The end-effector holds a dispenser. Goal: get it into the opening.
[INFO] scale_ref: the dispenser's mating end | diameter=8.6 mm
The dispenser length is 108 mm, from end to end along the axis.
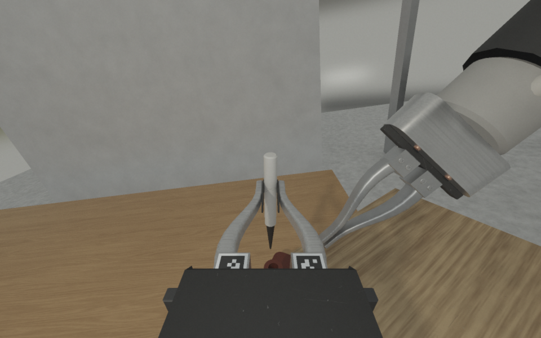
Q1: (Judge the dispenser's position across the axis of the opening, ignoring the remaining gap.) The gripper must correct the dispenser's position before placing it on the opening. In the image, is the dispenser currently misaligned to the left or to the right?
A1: To the left

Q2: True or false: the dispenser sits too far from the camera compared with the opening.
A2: True

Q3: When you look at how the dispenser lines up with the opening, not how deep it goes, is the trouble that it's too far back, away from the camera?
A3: Yes
